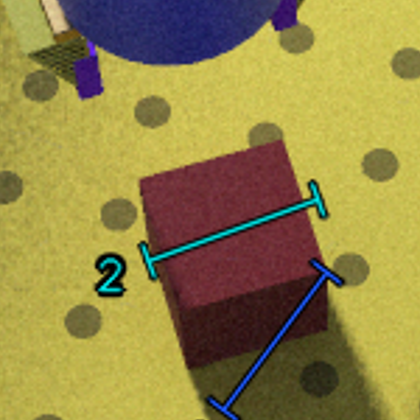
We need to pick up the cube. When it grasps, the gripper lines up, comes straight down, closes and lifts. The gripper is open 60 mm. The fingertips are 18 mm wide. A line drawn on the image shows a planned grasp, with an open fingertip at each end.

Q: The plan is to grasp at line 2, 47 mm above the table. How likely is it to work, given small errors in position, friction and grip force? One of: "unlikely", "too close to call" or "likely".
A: likely
